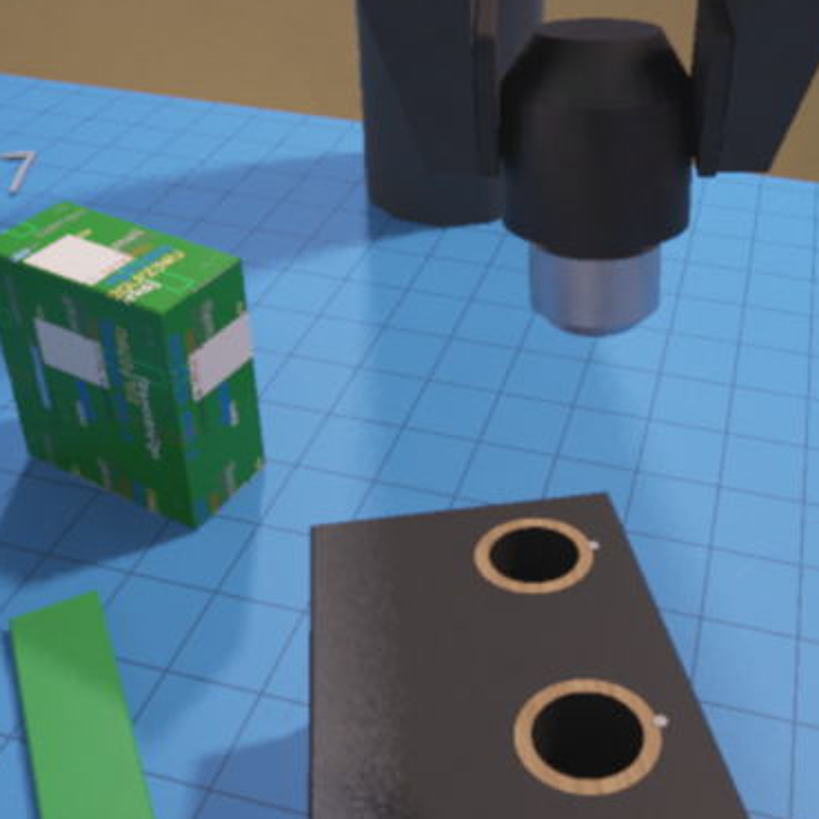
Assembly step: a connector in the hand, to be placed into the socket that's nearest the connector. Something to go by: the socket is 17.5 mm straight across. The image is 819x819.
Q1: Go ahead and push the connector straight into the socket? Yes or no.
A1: Yes. It's lined up and straight, so slide it straight in.

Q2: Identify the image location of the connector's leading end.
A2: (594, 317)

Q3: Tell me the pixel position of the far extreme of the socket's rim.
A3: (588, 691)

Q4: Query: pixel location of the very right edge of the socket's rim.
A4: (644, 736)

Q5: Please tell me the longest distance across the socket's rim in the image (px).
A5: 114

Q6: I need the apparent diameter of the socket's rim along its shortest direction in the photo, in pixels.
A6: 89

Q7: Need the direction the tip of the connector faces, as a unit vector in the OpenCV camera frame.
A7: [0.00, 0.95, 0.32]

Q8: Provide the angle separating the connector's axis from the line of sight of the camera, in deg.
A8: 65

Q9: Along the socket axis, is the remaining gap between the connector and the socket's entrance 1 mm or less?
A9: no

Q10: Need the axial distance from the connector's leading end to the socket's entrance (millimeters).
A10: 70

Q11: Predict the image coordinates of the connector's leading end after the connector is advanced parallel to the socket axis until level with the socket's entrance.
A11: (587, 734)

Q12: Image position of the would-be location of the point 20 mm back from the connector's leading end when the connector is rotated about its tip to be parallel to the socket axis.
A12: (596, 173)
